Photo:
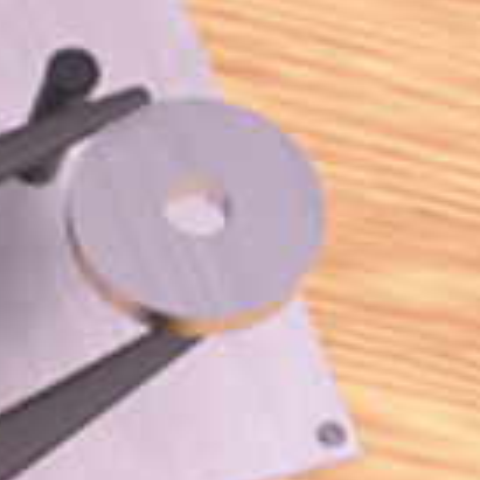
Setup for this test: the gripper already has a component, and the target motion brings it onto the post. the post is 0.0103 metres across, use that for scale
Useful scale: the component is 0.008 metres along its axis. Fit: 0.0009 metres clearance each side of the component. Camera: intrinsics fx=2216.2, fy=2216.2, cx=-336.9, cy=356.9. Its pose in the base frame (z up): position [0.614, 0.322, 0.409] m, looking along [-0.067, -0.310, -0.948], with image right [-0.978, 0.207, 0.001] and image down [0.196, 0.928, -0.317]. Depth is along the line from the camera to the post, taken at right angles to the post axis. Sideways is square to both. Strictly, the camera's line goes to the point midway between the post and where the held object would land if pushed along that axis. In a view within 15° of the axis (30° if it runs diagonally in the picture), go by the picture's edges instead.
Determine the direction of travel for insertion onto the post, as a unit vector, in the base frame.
[0.00, 0.00, -1.00]
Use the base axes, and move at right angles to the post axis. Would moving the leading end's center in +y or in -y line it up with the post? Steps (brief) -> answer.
Move right ≈ -31.7 mm, along [-0.77, 0.64, 0.00]
Move away from the camera ≈ 20.9 mm, along [-0.64, -0.77, 0.00]
y: -31.7 × 0.64 + 20.9 × -0.77 = -36.4 mm
So: -y
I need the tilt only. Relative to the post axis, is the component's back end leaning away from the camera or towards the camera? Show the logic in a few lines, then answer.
Leading end at (191, 225)
10 mm back along its center line: (199, 198)
If it were straight, that would be at (204, 204)
The difference has a component of 3.9 px away from the camera
At about 5.17 px/mm, that's 3.9 / 5.17 = 0.8 mm
Its back end leans asin(0.8 / 10) = 5° that way, so its leading end points towards the camera
So: away
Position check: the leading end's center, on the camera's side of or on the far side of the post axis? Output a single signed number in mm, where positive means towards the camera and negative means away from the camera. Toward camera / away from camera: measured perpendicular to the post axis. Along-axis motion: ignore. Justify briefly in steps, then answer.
Leading end at (191, 225), post at (74, 69)
Gap along the axis ≈ 4.3 mm
Pushed straight on, it lands at (186, 234)
Its miss has a component of 102.7 px towards the camera
Scale that way ≈ 4.92 px/mm
Offset = 102.7 / 4.92 = 20.9 mm
So: 20.9
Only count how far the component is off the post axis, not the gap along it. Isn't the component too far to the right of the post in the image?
Yes
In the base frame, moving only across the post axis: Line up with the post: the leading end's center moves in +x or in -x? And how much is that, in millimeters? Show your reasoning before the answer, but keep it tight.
Move right ≈ -31.7 mm, along [-0.77, 0.64, 0.00]
Move away from the camera ≈ 20.9 mm, along [-0.64, -0.77, 0.00]
x: -31.7 × -0.77 + 20.9 × -0.64 = 11.0 mm
So: +x, 11.0 mm
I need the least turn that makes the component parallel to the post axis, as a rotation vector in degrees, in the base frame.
[-8, -2, 0]
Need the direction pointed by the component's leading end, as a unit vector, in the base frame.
[-0.04, 0.13, -0.99]
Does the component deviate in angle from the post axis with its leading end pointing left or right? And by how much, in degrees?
right, 7°
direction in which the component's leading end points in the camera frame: [0.07, 0.43, 0.90]
